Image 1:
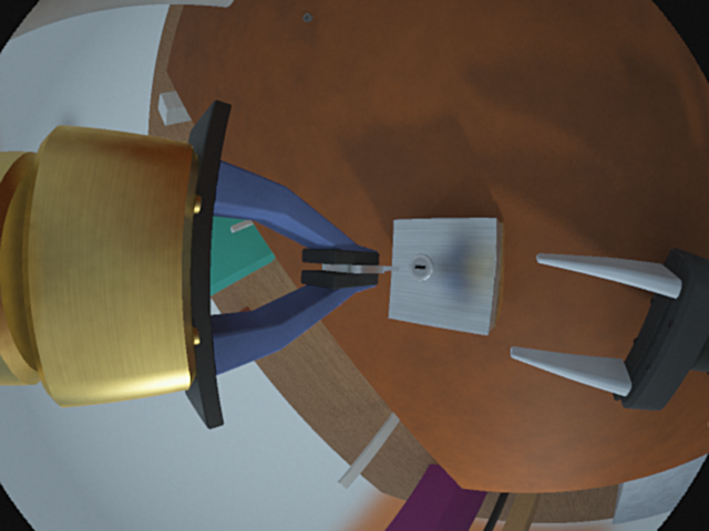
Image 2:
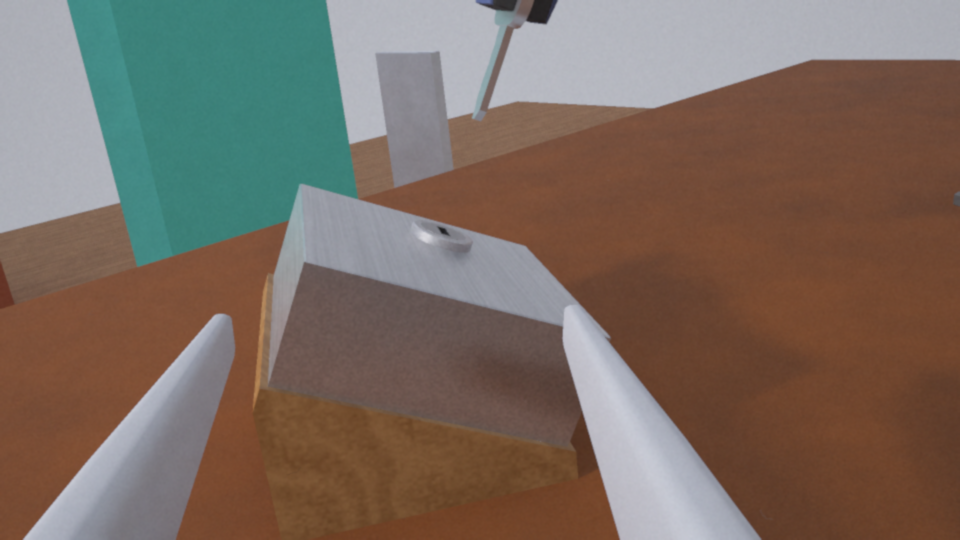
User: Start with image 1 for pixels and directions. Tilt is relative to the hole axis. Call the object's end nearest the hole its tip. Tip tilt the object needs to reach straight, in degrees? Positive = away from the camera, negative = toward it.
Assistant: +2°
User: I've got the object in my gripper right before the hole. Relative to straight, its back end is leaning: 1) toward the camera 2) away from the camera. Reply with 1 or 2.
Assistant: 2
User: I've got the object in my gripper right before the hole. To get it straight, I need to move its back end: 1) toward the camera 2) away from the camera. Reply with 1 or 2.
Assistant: 1
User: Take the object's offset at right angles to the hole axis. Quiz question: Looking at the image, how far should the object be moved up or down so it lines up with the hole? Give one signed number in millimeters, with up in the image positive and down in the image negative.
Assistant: +1 mm
